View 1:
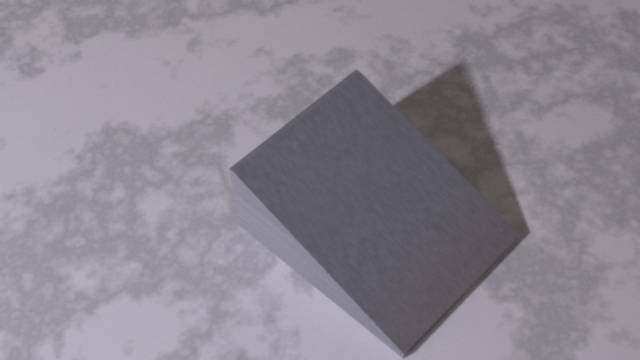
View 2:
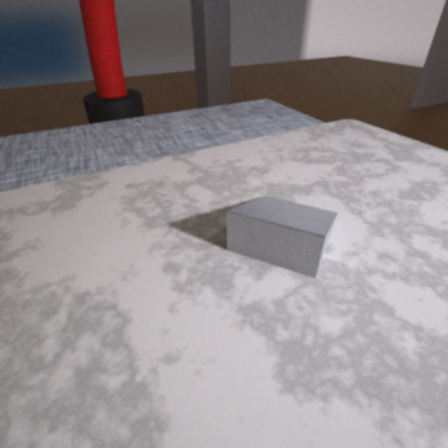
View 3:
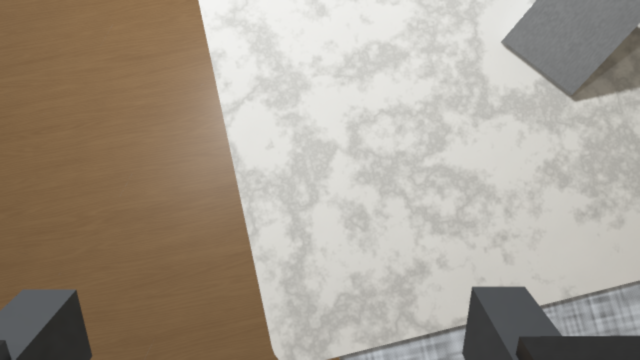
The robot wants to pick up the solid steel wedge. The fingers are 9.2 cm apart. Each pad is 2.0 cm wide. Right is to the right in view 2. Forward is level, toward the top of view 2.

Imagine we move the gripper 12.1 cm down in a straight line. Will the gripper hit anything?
No
